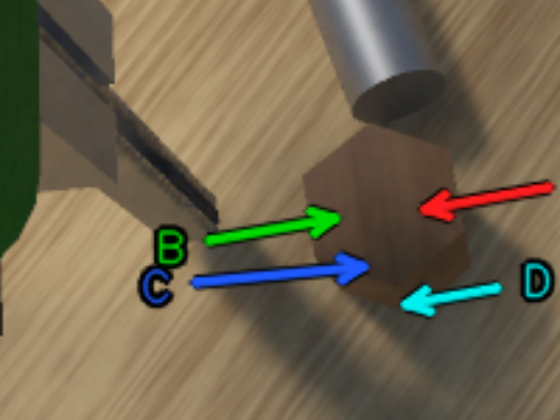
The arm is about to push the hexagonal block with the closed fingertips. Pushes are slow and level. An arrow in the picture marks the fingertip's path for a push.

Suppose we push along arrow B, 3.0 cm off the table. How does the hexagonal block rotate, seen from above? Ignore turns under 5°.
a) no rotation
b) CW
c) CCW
a
